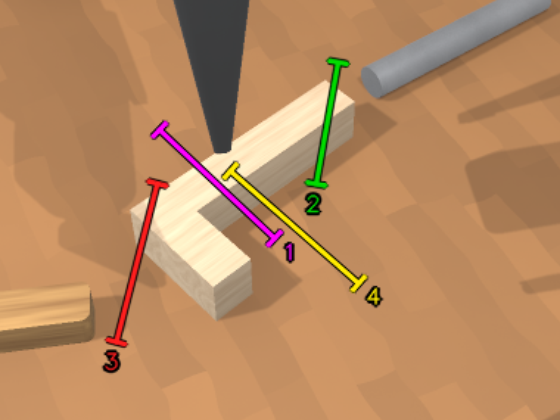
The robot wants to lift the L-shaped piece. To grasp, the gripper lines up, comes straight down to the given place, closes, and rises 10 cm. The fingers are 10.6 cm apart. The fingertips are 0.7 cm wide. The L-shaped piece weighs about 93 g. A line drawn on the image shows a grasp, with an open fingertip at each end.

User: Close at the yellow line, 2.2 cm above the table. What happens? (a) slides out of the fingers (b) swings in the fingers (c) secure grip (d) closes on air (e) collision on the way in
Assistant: e
